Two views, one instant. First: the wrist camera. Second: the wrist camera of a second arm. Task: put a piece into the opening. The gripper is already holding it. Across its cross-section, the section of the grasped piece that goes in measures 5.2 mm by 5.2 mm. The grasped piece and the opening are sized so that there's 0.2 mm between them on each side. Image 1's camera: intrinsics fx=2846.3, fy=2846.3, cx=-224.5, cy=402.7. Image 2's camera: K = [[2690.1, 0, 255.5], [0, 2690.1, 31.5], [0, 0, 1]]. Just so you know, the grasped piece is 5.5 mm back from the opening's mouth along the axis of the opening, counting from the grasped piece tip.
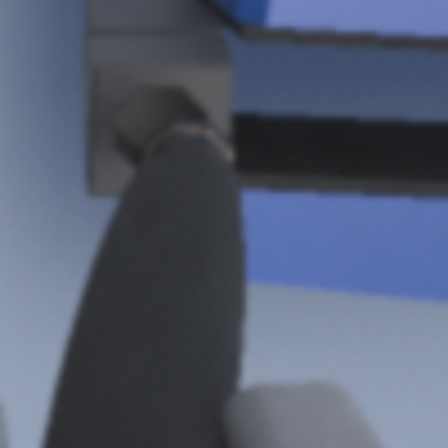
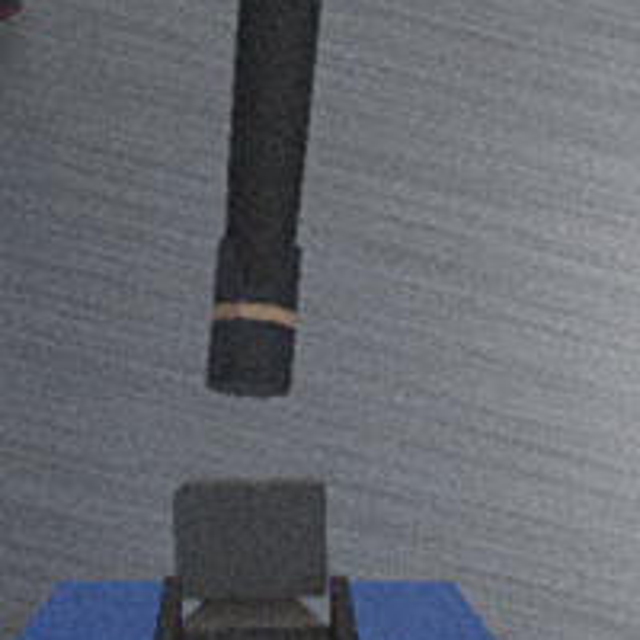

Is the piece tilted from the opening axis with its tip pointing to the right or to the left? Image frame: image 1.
Right
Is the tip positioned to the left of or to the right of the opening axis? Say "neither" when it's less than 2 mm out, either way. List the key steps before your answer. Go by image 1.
Tip at [189, 159], opening at [159, 132]
Gap along the axis ≈ 5.5 mm
Pushed straight in, it lands at [185, 133]
Its miss has a component of 25.1 px to the right
Scale that way ≈ 16.32 px/mm
Offset = 25.1 / 16.32 = 1.5 mm
Answer: neither
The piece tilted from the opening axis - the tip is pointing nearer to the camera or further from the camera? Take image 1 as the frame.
Further
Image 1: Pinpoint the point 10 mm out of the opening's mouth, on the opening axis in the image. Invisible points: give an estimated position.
[166, 181]
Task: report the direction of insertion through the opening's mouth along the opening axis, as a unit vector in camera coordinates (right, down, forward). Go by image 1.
[0.08, -0.38, 0.92]
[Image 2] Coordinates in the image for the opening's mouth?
[247, 481]
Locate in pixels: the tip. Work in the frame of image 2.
[247, 389]
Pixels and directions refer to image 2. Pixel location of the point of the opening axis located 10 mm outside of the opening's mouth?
[244, 319]
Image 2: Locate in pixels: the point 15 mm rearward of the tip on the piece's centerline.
[267, 155]
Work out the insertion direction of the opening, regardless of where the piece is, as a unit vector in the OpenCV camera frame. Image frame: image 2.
[0.02, 0.98, -0.22]
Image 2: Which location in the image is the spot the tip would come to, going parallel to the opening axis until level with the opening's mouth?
[249, 480]
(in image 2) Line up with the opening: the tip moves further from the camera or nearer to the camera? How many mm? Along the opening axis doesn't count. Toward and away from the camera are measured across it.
Further, 1.6 mm
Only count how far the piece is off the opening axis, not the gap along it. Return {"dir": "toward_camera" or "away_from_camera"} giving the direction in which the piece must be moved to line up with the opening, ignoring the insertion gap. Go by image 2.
{"dir": "away_from_camera"}
